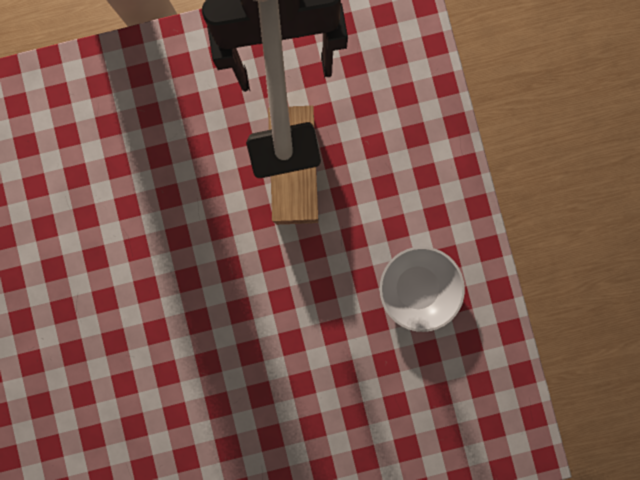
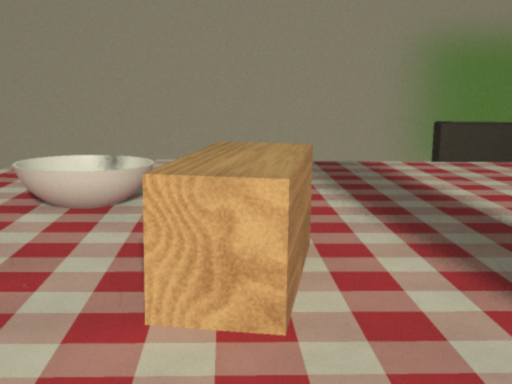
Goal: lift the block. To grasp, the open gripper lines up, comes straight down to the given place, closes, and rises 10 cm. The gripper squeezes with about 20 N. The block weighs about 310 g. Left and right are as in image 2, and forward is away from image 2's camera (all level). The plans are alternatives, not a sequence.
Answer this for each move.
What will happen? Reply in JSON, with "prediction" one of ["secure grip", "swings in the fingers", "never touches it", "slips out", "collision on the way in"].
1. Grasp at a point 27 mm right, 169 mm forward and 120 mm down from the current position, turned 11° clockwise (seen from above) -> {"prediction": "never touches it"}
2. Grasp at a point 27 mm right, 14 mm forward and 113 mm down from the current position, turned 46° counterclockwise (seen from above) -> {"prediction": "slips out"}
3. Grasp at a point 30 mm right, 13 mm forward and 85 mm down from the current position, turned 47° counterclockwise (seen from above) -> {"prediction": "never touches it"}
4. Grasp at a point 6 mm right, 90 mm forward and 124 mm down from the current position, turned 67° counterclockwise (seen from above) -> {"prediction": "collision on the way in"}
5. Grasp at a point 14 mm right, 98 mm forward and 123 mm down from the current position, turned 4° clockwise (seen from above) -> {"prediction": "secure grip"}
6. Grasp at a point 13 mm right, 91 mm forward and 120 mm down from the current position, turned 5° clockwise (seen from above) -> {"prediction": "secure grip"}
